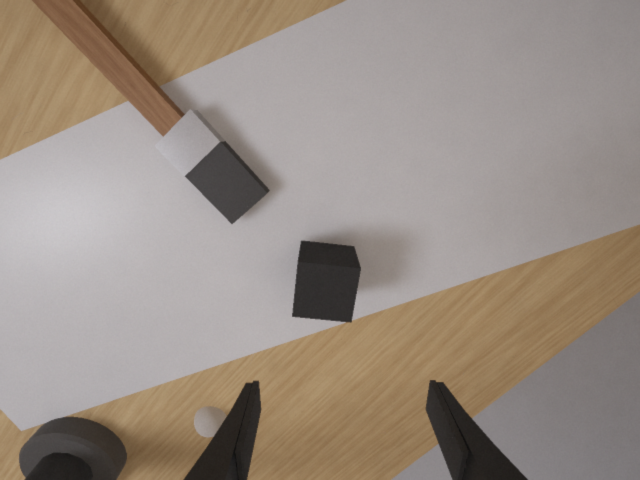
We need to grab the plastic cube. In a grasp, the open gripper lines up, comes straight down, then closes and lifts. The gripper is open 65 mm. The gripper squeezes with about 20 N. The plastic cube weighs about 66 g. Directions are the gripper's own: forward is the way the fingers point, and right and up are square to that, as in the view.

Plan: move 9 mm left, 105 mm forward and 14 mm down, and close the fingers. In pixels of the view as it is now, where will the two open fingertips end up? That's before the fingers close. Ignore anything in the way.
(275, 293) and (365, 293)

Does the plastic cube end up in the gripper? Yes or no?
Yes

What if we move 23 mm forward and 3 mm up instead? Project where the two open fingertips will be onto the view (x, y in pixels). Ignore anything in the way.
(268, 349) and (411, 349)

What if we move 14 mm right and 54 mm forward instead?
(303, 317) and (420, 316)

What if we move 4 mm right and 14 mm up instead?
(268, 364) and (441, 364)

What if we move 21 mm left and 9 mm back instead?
(197, 414) and (376, 414)
